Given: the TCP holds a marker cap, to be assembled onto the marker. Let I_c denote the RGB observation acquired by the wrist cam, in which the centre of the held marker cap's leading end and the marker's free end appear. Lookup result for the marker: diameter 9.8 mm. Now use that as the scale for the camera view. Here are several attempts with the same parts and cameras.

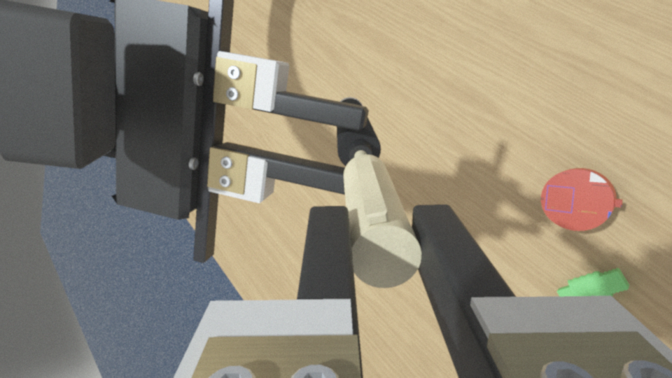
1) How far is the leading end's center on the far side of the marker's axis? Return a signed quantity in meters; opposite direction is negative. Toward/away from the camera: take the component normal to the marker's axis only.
0.0000

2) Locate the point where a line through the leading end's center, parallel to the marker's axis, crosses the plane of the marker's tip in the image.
[361, 161]

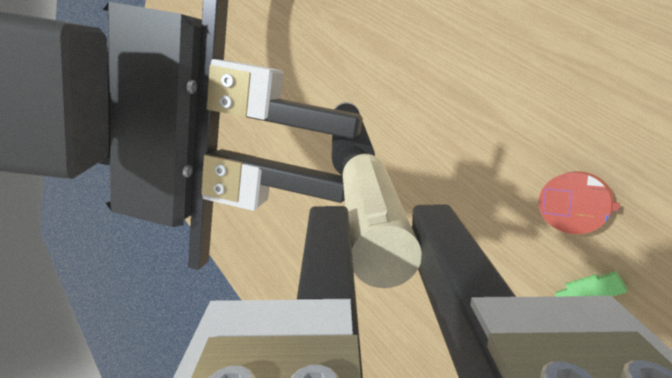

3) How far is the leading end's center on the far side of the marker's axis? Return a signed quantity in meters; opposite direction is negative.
-0.0024

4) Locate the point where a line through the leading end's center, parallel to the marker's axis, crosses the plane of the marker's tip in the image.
[361, 162]
